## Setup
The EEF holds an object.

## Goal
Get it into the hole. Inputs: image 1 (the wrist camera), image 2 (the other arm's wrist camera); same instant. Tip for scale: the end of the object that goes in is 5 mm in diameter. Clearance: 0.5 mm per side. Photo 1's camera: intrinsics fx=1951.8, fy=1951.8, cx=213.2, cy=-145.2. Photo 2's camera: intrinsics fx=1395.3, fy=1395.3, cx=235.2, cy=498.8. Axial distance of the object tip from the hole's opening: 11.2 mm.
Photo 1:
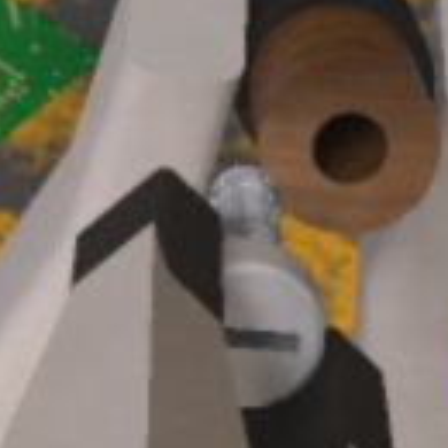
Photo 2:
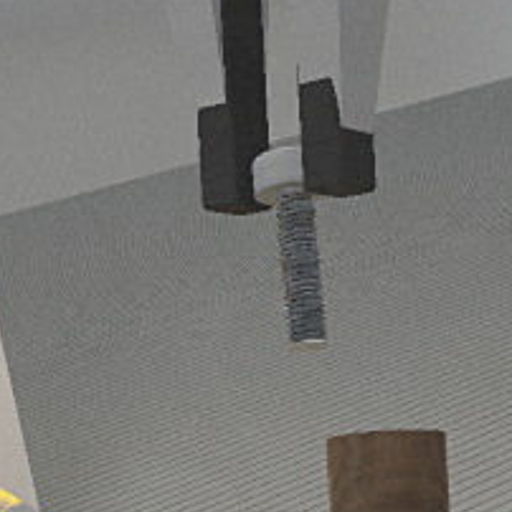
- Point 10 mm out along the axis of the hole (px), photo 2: (380, 354)
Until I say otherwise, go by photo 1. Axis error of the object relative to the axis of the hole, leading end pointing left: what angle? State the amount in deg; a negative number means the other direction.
-1.6
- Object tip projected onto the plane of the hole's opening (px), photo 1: (238, 139)
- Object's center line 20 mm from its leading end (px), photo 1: (246, 314)
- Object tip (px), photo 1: (244, 197)
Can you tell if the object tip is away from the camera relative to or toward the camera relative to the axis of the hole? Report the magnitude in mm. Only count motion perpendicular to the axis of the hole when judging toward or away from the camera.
Toward, 2.3 mm
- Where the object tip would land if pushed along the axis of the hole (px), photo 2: (313, 439)
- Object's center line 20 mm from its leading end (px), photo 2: (293, 186)
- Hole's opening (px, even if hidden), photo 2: (385, 436)
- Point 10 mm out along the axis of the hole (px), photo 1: (362, 199)
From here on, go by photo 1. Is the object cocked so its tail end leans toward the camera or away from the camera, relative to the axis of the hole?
Toward
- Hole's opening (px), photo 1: (349, 148)
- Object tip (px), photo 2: (308, 347)
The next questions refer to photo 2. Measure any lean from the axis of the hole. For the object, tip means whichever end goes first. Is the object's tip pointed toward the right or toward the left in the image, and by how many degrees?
Toward the right, 2.4°
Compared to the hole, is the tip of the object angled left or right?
Right.
